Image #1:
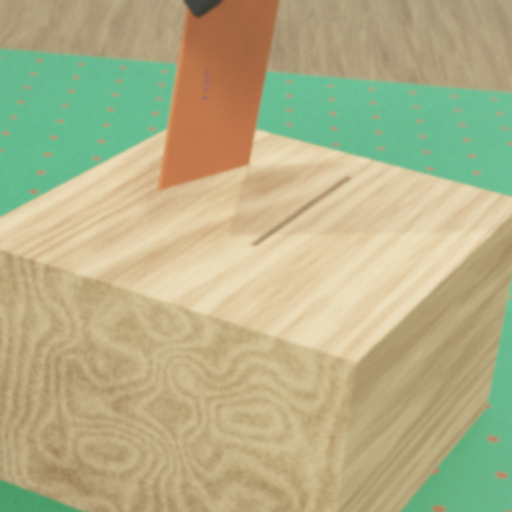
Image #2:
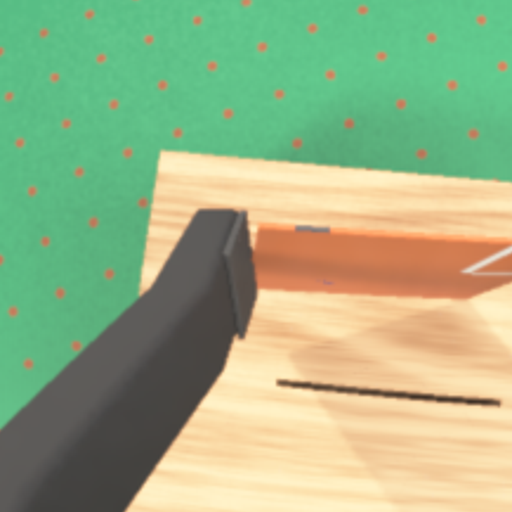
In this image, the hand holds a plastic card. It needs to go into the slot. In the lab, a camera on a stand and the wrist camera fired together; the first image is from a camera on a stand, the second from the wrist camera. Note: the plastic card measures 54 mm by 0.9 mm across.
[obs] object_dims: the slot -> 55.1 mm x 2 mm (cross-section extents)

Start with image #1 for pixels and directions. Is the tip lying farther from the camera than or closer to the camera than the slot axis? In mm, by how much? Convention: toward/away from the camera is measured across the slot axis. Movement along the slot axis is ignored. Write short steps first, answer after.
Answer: Tip at (206, 176), slot at (303, 209)
Gap along the axis ≈ 5.5 mm
Pushed straight in, it lands at (204, 197)
Its miss has a component of 3.0 px farther from the camera
Scale that way ≈ 1.55 px/mm
Offset = 3.0 / 1.55 = 1.9 mm
=> Farther, 1.9 mm
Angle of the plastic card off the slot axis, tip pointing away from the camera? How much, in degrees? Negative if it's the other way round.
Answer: -10
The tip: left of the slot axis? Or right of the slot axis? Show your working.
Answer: Tip at (206, 176), slot at (303, 209)
Gap along the axis ≈ 5.5 mm
Pushed straight in, it lands at (204, 197)
Its miss has a component of 99.7 px left
Scale that way ≈ 4.0 px/mm
Offset = 99.7 / 4.0 = 24.9 mm
=> Left
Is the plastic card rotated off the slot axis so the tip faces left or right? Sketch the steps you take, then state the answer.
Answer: Tip at (206, 176)
30 mm back along its center line: (227, 54)
If it were straight, that would be at (213, 56)
The difference has a component of 12.8 px right
At about 4.19 px/mm, that's 12.8 / 4.19 = 3.1 mm
Its rear end leans asin(3.1 / 30) = 6° that way, so its tip points left
=> Left
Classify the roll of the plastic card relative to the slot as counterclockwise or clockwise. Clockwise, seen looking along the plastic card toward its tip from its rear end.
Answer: Counterclockwise
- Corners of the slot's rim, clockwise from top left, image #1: (249, 244), (345, 176), (352, 178), (256, 246)
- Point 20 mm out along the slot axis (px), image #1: (311, 132)
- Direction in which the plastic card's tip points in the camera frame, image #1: [-0.19, 0.90, 0.39]
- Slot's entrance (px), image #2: (388, 393)
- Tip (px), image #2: (358, 293)
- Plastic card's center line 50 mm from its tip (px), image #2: (394, 266)
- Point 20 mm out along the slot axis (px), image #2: (385, 391)
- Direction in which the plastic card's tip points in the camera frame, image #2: [-0.26, 0.24, 0.94]
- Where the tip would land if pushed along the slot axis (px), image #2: (359, 296)
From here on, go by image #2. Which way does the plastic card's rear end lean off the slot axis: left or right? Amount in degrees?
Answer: Right, 12°
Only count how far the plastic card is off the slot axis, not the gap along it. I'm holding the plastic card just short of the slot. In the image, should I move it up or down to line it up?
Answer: down
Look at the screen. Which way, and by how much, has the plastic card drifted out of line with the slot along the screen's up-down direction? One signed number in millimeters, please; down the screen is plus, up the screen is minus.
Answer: -23.9 mm
